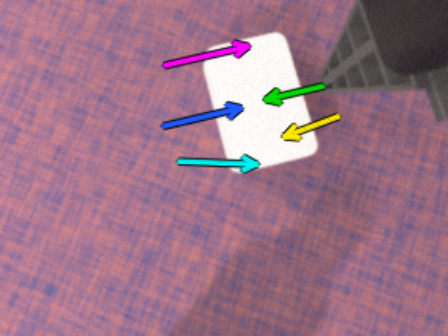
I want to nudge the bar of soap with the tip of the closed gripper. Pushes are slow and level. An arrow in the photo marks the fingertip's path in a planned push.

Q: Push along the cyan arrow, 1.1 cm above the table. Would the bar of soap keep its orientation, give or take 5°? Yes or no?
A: No
